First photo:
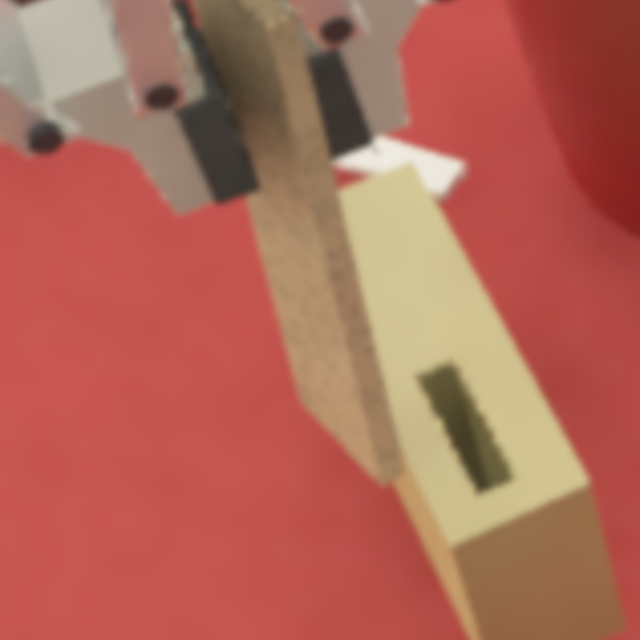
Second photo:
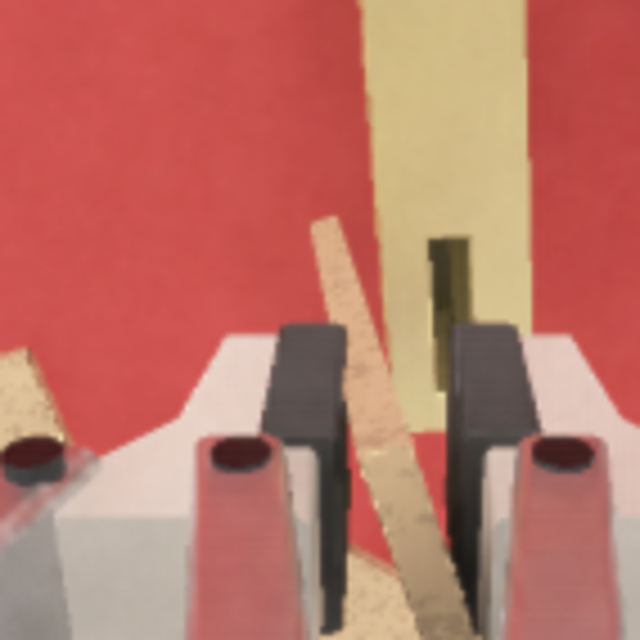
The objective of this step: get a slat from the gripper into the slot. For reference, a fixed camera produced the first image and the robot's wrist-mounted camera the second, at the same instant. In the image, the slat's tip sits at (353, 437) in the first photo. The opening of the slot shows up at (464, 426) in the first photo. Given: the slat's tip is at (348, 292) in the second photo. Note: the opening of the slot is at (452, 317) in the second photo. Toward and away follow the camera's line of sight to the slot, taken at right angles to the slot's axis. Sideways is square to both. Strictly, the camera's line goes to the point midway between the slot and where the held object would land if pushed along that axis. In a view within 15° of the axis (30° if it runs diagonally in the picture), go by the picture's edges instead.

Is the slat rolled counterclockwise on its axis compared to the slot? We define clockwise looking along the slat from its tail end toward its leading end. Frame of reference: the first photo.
Yes

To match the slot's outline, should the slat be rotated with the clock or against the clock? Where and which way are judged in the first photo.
with

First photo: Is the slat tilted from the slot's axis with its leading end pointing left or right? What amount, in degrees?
Left, 3.0°

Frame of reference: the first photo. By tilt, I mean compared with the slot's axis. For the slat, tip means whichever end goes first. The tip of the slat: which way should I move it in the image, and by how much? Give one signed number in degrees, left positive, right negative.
-3.0°

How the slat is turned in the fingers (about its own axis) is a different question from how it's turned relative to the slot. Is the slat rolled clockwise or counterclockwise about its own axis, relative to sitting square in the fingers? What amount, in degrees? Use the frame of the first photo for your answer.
Counterclockwise, 17.3°

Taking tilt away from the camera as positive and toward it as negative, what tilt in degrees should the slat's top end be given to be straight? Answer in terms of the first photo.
-6.0°
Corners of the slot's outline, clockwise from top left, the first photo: (416, 376), (452, 360), (514, 477), (477, 494)
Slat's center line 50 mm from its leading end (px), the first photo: (288, 187)
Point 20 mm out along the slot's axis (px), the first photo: (439, 342)
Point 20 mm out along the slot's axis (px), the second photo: (466, 372)
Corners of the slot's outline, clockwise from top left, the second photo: (428, 239), (467, 236), (474, 390), (437, 393)
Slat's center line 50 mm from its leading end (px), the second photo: (381, 411)
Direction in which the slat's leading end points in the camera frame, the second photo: [-0.10, -0.30, 0.95]
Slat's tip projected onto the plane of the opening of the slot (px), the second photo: (347, 290)
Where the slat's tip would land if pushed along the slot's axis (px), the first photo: (354, 441)
